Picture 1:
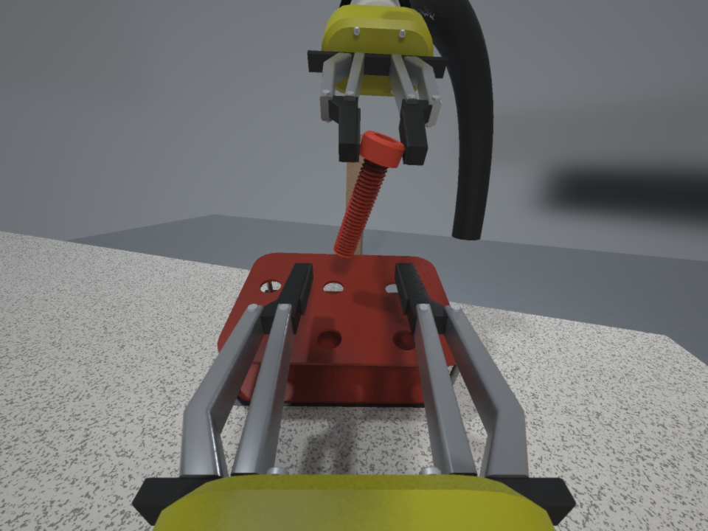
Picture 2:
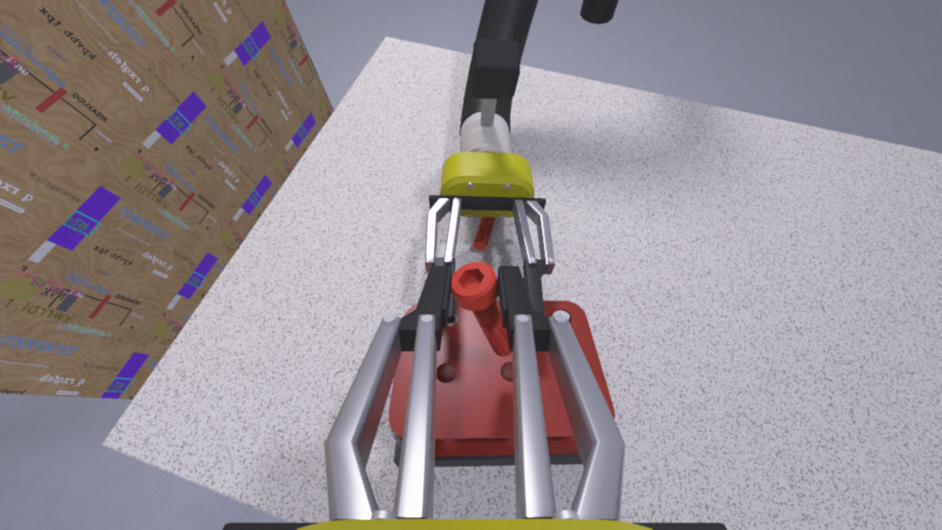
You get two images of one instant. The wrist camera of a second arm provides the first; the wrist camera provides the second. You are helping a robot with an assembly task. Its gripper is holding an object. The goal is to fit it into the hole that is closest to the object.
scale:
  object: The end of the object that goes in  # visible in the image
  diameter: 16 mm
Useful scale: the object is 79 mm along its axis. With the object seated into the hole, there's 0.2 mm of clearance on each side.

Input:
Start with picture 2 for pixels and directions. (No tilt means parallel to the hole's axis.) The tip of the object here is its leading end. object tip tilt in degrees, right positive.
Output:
16
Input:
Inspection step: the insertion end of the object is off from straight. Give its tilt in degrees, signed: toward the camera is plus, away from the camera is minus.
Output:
-6°
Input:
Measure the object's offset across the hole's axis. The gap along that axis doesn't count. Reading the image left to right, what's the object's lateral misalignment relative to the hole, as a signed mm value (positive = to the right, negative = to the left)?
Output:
-7.7 mm
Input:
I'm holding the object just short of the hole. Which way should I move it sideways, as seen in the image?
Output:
Right.
